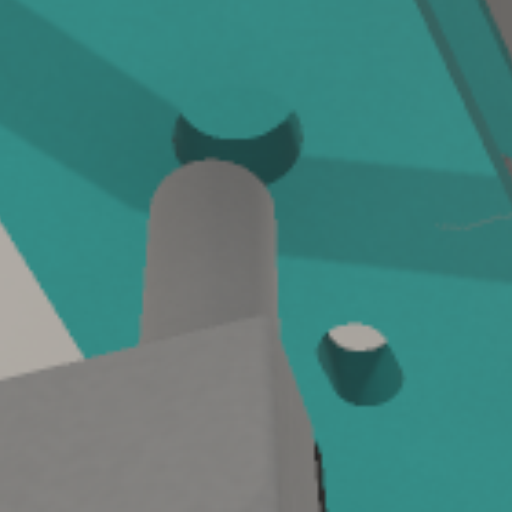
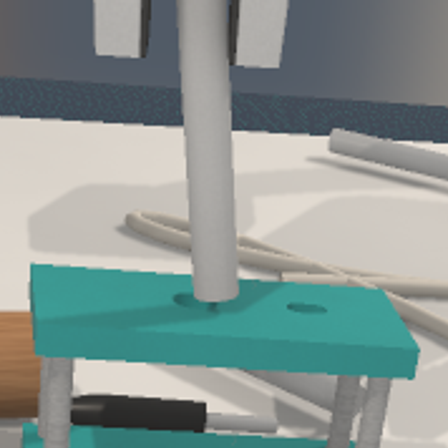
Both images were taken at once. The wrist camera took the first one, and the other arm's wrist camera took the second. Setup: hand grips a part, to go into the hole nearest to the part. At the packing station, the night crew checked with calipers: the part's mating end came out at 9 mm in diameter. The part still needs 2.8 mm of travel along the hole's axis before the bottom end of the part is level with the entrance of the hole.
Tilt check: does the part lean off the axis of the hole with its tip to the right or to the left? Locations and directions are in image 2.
right
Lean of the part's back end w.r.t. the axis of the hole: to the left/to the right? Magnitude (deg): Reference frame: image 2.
left, 9°
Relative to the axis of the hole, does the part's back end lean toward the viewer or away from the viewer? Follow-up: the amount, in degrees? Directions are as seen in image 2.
away, 1°
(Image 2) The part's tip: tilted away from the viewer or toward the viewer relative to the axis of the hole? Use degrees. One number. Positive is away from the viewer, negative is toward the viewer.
-1
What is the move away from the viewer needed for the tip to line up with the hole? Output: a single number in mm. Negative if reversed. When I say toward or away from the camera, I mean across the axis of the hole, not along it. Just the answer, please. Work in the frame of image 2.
3.0
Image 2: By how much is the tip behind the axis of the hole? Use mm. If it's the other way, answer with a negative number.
-3.0
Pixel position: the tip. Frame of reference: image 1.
(212, 216)
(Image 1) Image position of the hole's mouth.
(237, 139)
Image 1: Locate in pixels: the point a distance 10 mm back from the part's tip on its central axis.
(210, 287)
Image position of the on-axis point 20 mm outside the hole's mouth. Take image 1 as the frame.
(245, 324)
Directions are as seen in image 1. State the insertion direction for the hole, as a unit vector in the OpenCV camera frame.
[0.02, -0.47, 0.88]
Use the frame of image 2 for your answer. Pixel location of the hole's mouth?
(194, 300)
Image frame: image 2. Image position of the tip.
(216, 294)
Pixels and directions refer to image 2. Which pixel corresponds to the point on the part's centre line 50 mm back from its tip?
(202, 23)
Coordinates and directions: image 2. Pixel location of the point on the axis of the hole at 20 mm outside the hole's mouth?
(205, 200)
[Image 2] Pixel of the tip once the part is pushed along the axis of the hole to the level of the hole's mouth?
(214, 308)
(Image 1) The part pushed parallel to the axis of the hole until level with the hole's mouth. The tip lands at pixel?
(211, 192)
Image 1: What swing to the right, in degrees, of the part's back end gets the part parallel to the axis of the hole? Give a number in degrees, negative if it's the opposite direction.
1
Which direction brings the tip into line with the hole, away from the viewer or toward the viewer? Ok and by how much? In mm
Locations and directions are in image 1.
toward, 4.7 mm
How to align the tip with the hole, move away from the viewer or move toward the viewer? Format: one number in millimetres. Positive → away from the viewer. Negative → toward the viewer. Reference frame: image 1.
-4.7
